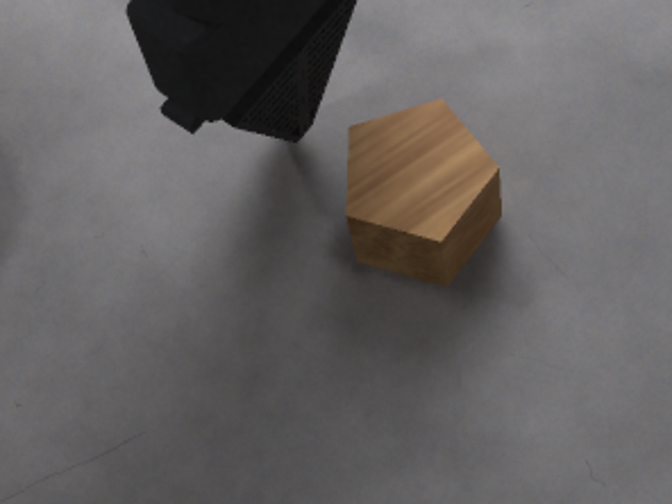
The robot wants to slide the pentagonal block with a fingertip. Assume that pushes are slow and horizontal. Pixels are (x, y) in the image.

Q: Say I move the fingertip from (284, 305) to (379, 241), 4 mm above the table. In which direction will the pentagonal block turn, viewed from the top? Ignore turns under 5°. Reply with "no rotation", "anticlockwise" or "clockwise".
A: no rotation
